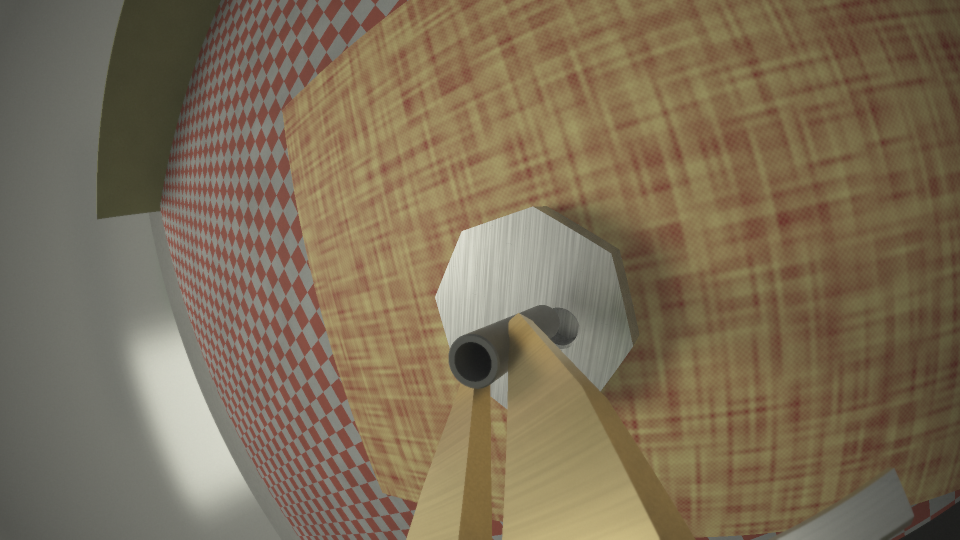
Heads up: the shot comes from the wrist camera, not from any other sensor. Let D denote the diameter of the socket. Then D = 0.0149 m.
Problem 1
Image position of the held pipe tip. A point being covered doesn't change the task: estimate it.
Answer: [542, 322]
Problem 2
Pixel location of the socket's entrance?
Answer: [559, 328]
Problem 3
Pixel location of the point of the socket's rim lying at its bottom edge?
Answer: [558, 345]
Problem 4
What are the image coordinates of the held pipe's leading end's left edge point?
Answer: [525, 320]
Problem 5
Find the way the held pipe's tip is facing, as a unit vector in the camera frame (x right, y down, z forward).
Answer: [0.42, -0.04, 0.91]
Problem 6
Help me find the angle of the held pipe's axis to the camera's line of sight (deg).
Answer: 18
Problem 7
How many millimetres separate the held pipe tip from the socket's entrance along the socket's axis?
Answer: 13 mm
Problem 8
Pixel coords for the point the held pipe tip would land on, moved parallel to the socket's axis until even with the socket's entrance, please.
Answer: [555, 313]
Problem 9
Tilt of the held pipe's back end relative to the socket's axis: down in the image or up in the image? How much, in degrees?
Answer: 8 degrees up
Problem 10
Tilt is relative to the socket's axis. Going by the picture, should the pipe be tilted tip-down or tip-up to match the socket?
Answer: tip-up
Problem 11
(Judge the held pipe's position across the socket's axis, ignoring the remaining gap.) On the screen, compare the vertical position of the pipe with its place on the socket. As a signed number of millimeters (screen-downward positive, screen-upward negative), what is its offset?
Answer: -6 mm
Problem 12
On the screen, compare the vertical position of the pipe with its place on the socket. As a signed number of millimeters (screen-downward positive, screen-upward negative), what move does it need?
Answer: +6 mm
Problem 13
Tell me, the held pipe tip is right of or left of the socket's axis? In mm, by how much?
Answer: 2 mm left
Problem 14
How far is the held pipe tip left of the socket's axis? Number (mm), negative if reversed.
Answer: 2
